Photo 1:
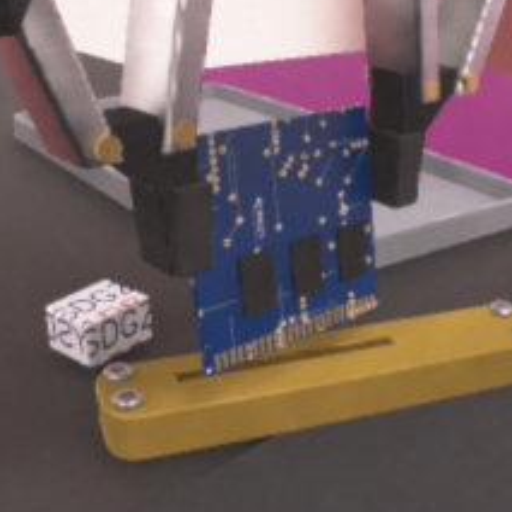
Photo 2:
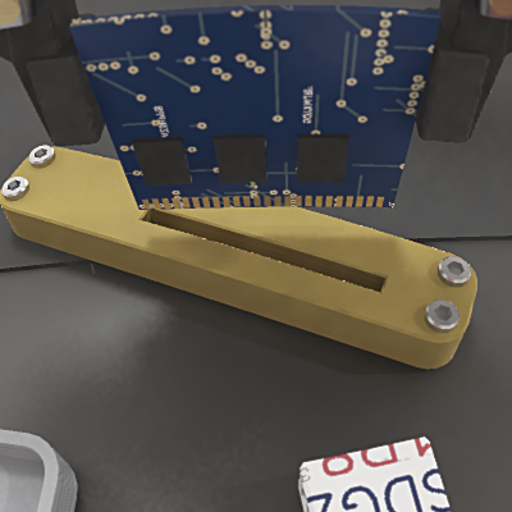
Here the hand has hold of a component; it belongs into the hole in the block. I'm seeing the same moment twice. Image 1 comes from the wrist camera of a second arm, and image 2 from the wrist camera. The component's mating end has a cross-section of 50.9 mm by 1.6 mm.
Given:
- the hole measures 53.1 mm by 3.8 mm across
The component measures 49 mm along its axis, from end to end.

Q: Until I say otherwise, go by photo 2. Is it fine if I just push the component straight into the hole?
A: No. Tilt the component's upper end 9.4° further from the camera, pivoting on its lower end. Twist it 21.2° clockwise, as seen from its upper end. Shift the component 0.002 m to the left and 0.005 m nearer to the camera. Then slide it straight in.
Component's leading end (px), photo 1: (297, 339)
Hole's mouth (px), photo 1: (288, 357)
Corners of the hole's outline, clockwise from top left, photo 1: (175, 371), (387, 335), (394, 343), (179, 380)
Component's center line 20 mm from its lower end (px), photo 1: (289, 252)
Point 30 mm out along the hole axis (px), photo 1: (290, 236)
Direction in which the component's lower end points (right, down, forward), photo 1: [0.07, 0.94, 0.33]
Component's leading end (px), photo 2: (265, 204)
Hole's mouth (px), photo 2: (257, 245)
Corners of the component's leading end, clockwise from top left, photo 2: (143, 204), (389, 201), (390, 208), (142, 210)
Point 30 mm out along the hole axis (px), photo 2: (251, 132)
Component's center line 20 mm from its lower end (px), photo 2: (260, 140)
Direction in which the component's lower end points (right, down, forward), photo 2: [0.01, 0.35, 0.94]
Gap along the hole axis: 0.007 m
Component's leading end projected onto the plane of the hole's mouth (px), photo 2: (266, 227)
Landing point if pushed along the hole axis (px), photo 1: (296, 367)

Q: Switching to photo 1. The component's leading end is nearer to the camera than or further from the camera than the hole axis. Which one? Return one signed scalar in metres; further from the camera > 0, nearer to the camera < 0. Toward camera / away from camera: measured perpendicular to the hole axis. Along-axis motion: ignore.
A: -0.005

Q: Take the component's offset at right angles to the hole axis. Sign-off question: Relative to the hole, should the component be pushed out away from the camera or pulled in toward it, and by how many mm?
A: Out away from the camera, 5 mm

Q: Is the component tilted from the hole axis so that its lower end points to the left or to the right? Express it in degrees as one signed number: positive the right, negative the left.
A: 6.0

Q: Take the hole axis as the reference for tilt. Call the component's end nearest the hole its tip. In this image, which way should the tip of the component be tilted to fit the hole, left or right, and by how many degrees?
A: Left, 6.0 degrees
